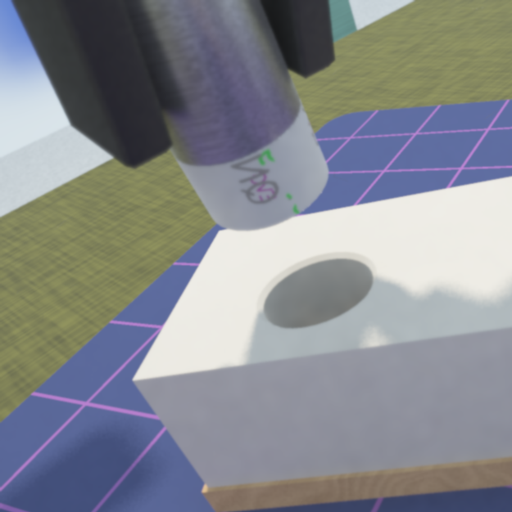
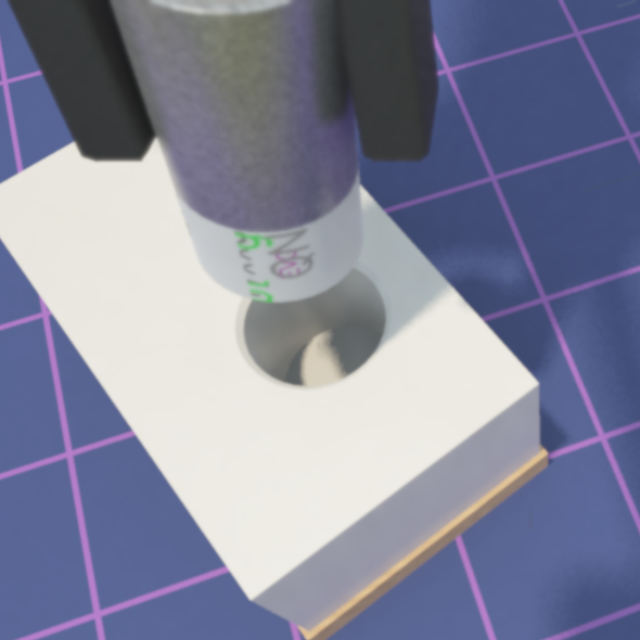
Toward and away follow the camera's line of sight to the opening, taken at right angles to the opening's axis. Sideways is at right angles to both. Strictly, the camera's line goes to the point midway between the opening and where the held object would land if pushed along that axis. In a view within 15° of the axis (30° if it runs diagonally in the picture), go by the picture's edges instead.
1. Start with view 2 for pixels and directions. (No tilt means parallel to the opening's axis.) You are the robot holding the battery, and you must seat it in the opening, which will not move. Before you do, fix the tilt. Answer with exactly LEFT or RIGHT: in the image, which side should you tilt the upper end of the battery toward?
LEFT
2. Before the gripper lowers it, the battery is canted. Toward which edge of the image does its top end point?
Right
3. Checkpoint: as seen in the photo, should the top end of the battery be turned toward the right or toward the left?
left
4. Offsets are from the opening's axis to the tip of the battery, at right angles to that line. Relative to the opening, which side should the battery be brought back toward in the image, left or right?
Left
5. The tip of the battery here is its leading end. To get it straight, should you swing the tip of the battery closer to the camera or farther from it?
farther
